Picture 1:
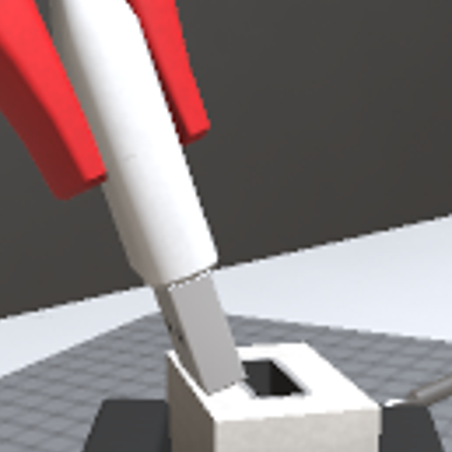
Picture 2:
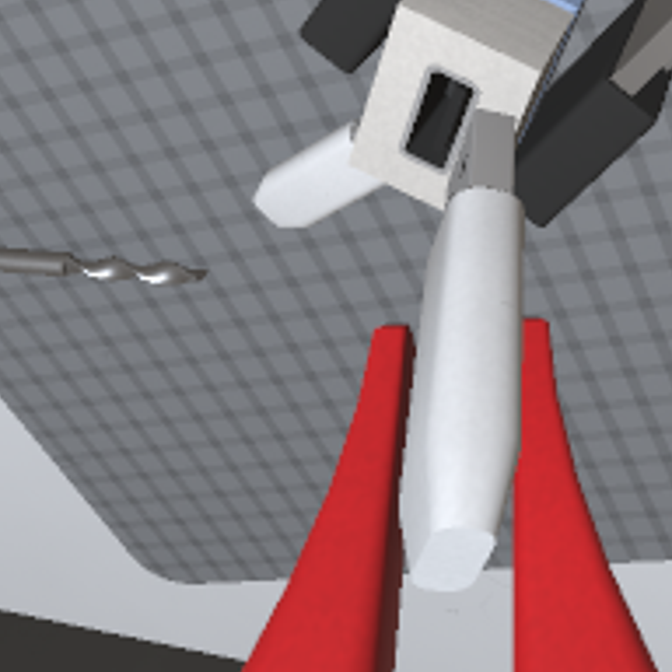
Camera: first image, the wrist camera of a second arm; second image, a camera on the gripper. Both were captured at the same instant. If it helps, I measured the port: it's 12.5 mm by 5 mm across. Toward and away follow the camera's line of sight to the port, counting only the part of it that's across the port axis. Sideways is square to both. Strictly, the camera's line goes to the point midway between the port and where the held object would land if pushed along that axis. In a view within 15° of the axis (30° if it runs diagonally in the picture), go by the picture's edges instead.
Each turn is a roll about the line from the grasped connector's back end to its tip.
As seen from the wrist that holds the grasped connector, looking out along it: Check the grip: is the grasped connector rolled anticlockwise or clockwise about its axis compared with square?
clockwise

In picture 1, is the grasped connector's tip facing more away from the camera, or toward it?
away

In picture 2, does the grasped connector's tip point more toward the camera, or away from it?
away

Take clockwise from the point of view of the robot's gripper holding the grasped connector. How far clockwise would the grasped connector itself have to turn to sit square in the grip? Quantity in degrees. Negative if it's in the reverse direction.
-20

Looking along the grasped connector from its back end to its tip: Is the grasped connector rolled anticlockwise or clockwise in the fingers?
clockwise
